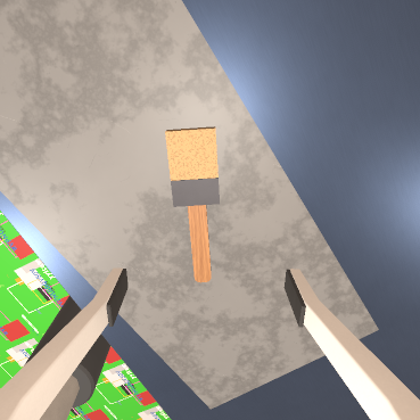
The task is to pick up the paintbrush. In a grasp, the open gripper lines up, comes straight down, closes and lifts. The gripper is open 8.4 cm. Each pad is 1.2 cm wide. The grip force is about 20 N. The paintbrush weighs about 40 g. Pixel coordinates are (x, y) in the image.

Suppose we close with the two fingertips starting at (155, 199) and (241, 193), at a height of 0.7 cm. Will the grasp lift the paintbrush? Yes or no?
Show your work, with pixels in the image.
Way in: clear.
The fingers overlap it by 0.6 cm from their tips.
Width at the pads: 4.4 cm
Once gripped, the pads press on it head-on.
Weight: about 40 g
Center of mass: (196, 198), 0.1 cm horizontally from the middle of where it's gripped
The pads can hold that.
Answer: Yes
